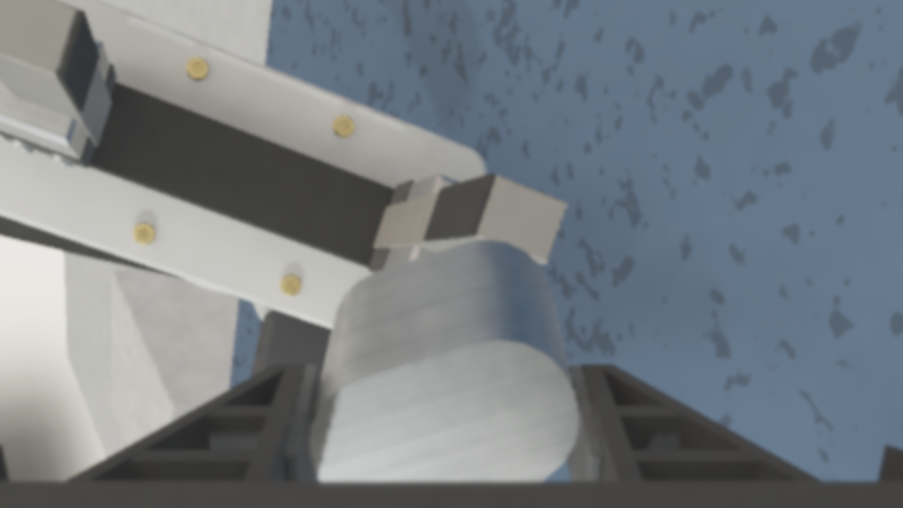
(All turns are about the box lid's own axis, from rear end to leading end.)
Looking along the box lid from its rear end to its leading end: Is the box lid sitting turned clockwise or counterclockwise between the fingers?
Counterclockwise
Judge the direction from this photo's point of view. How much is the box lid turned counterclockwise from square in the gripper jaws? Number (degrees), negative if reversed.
+19
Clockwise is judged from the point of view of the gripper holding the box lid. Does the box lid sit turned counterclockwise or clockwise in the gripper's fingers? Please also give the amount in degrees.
Counterclockwise, 19 deg
